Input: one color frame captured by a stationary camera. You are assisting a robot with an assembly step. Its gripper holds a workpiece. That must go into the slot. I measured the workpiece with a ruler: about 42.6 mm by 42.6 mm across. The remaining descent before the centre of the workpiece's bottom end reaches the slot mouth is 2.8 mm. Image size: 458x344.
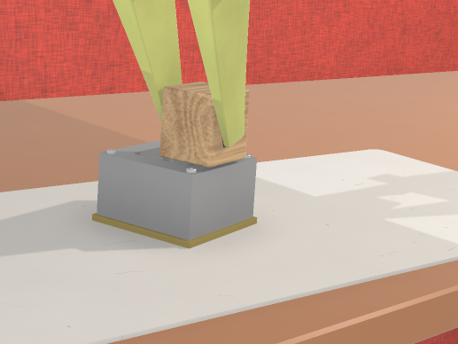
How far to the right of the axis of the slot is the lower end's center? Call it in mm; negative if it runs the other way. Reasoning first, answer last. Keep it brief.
Lower end at (202, 157), slot at (177, 154)
Gap along the axis ≈ 2.8 mm
Pushed straight in, it lands at (202, 161)
Its miss has a component of 25.9 px right
Scale that way ≈ 1.49 px/mm
Offset = 25.9 / 1.49 = 17.4 mm
So: +17.4
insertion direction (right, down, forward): [-0.06, 0.99, 0.13]
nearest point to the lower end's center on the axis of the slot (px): (177, 150)
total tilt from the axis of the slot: 0°
